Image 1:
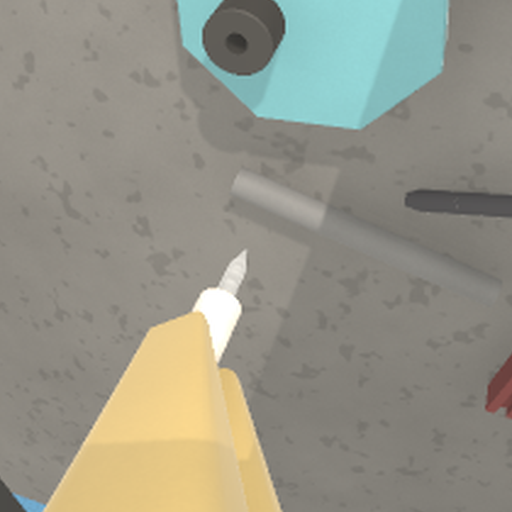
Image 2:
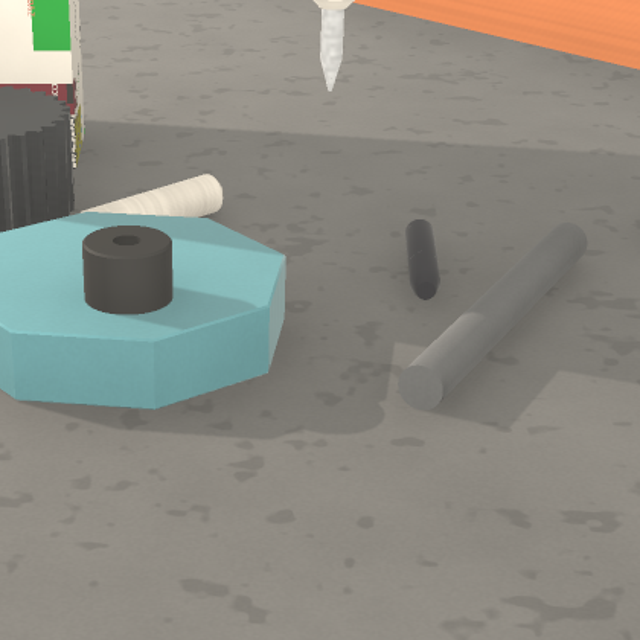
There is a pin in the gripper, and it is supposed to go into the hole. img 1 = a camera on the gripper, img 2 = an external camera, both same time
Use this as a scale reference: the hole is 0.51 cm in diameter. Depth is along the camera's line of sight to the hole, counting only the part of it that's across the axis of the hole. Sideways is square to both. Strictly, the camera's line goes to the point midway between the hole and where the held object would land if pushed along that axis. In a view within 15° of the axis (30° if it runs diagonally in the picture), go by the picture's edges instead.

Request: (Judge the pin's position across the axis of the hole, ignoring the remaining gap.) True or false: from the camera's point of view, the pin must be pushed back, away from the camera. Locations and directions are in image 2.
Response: False
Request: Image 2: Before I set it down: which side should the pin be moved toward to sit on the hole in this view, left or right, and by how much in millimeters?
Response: Left, 35 millimeters
